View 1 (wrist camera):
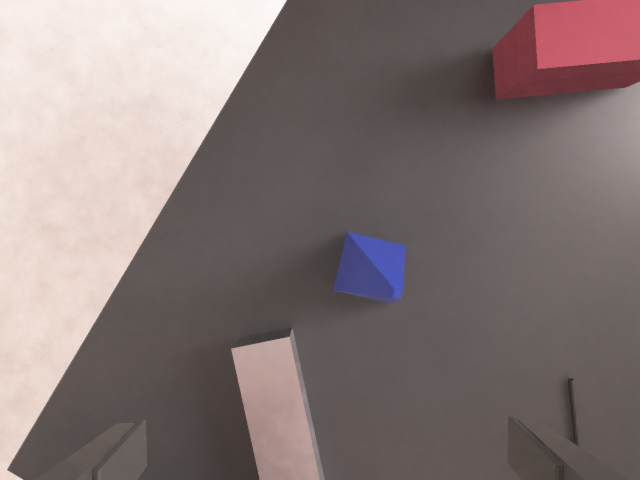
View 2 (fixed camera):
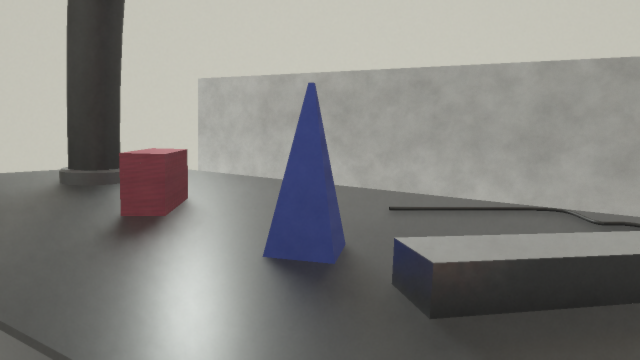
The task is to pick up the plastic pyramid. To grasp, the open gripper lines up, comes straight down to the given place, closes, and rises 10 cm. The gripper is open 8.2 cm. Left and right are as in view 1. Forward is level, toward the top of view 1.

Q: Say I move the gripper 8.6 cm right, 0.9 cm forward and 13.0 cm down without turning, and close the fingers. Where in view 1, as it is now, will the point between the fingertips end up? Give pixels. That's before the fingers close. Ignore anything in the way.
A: (475, 295)

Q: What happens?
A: A finger hits the plastic pyramid on the way in.

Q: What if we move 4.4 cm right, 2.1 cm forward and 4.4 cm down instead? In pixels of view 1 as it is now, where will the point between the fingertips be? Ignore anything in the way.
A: (452, 307)
